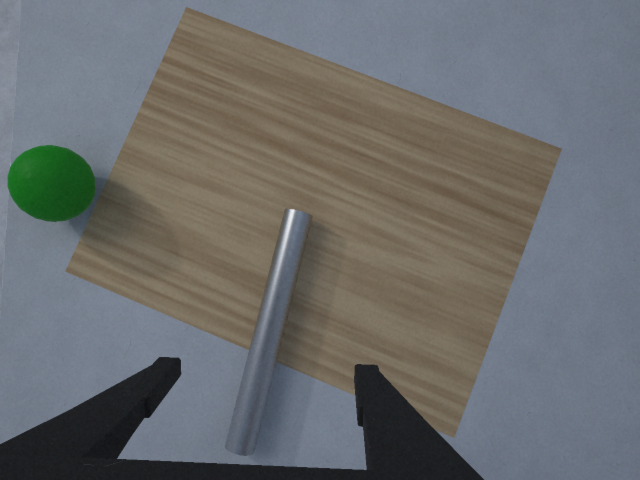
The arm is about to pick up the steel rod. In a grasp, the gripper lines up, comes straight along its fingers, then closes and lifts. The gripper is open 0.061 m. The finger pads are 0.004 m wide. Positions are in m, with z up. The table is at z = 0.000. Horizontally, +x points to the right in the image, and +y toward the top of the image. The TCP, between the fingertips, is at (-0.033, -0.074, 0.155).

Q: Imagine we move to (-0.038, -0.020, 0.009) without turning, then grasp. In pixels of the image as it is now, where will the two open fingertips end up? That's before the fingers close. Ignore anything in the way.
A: (248, 247) and (337, 250)

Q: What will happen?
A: It swings in the fingers, since they grip too far from its center of mass.

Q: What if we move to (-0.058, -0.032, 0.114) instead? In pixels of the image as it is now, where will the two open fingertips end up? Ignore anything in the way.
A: (160, 255) and (293, 259)

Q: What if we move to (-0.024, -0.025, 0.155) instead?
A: (208, 229) and (376, 234)

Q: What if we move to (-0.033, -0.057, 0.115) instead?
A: (213, 311) and (349, 315)

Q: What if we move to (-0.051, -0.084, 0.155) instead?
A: (128, 395) and (301, 401)
